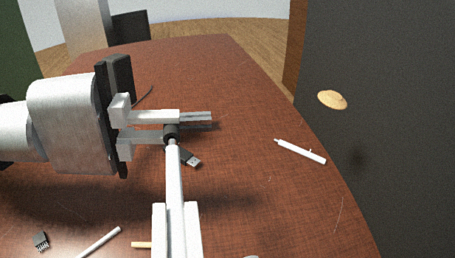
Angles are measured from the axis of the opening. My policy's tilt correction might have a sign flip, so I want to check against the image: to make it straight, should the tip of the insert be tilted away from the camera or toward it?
The tip should be tilted away from the camera.
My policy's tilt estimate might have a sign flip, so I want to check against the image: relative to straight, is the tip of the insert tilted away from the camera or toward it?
The tip is tilted toward the camera.
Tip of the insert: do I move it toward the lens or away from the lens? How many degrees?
Away from the lens, 2°
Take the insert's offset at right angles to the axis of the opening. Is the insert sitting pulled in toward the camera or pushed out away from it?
Pulled in toward the camera, 5.1 mm.
